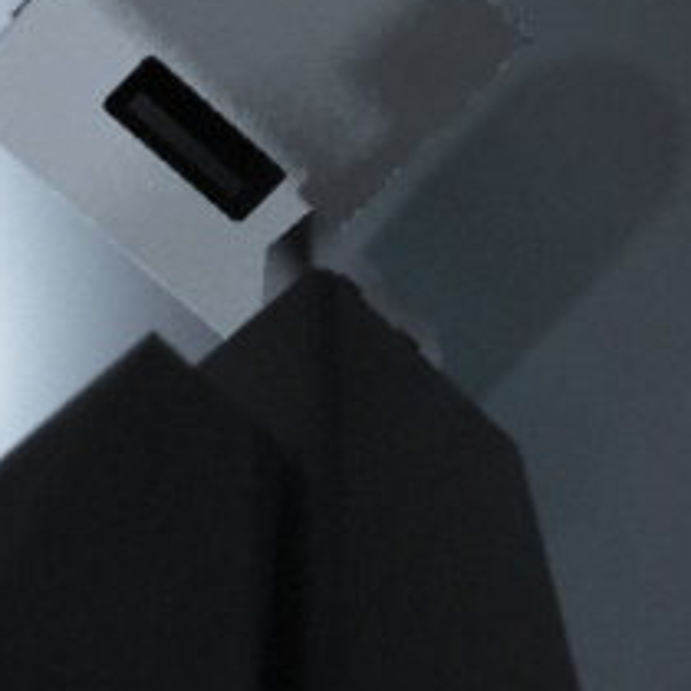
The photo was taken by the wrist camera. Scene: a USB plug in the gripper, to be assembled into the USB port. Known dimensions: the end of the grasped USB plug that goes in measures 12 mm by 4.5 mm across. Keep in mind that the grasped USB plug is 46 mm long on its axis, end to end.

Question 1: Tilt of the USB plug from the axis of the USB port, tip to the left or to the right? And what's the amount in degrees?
Right, 1 degree

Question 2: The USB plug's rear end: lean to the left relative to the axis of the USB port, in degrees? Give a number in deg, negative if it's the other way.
1

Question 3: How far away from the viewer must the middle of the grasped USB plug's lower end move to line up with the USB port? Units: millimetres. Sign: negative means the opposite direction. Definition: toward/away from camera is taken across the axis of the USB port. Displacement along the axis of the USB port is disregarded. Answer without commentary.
-8.8

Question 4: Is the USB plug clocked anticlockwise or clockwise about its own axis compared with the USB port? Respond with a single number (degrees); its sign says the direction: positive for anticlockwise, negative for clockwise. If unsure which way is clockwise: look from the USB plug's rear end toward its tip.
-3

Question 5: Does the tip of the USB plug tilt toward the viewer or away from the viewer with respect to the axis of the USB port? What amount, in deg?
Toward, 5 degrees

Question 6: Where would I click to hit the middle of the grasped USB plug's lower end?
[350, 286]

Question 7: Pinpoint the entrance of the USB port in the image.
[195, 140]

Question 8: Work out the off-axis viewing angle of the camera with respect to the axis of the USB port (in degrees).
21 degrees

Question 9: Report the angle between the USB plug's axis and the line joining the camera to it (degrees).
33 degrees

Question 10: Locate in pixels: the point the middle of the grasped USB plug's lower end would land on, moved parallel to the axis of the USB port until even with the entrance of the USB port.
[348, 265]

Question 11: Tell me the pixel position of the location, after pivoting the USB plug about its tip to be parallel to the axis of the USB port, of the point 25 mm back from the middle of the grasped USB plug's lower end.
[384, 567]
